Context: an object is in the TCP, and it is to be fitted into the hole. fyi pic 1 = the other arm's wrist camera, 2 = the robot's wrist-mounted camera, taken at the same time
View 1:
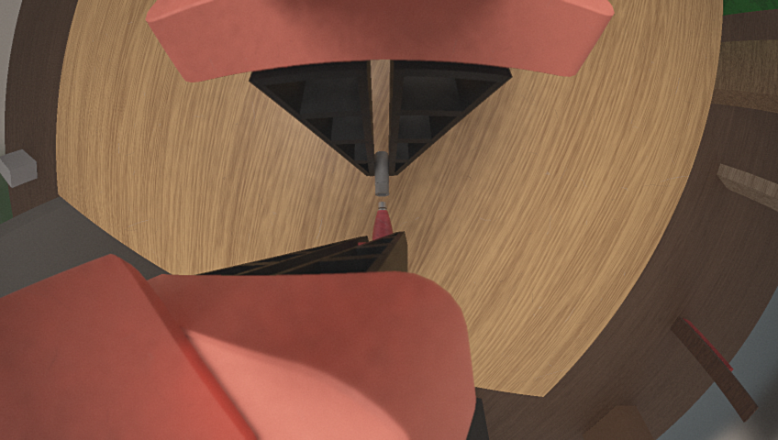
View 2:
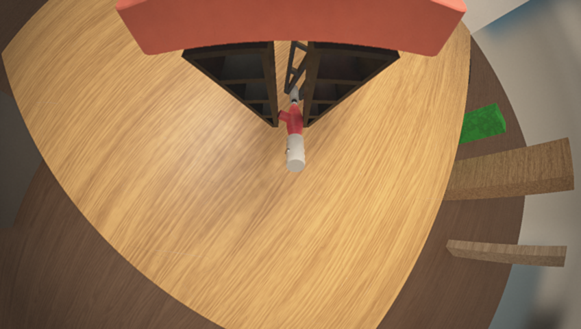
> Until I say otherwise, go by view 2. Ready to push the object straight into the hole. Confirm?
Yes. It's lined up and straight, so slide it straight in.
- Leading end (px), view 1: [382, 202]
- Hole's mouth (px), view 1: [382, 194]
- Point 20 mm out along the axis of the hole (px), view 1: [382, 231]
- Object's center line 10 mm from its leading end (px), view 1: [382, 221]
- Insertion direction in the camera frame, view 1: [-0.02, -0.97, 0.24]
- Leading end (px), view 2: [294, 103]
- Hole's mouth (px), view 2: [294, 101]
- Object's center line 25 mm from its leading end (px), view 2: [294, 121]
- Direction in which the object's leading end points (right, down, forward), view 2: [0.00, -0.72, 0.70]
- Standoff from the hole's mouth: 4.6 mm
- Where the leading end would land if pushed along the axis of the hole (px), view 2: [294, 101]
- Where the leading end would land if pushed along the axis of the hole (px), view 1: [382, 194]
